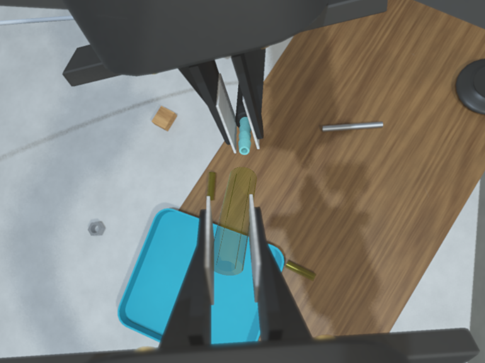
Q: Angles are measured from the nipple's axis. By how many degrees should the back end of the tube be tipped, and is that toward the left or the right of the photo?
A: 5.6°, toward the right.

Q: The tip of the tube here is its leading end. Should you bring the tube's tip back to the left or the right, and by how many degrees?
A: The left, 5.6°

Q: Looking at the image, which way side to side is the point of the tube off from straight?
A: Right
